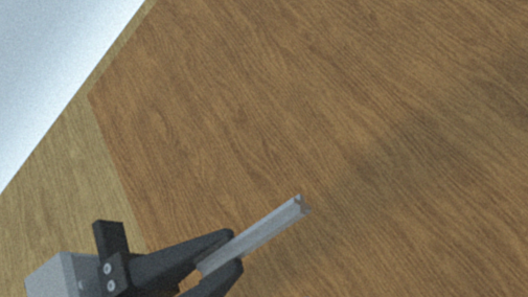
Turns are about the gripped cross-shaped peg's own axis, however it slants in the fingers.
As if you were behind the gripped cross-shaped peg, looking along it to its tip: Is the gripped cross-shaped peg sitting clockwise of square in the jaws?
No
